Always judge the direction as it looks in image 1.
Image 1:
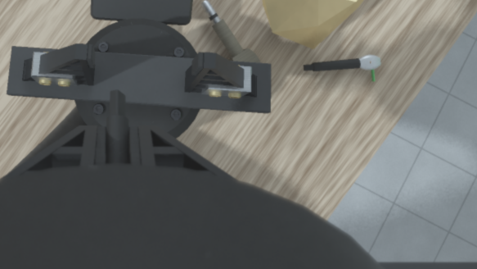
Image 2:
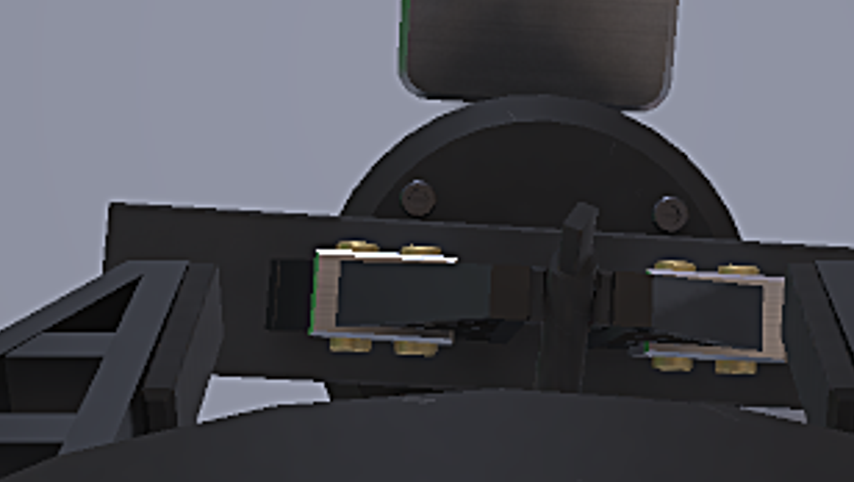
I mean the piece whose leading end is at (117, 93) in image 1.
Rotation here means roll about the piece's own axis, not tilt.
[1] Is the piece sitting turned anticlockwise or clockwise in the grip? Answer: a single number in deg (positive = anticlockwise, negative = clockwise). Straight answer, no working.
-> 27
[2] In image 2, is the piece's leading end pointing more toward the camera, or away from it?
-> toward
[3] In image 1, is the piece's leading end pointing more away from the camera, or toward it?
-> away
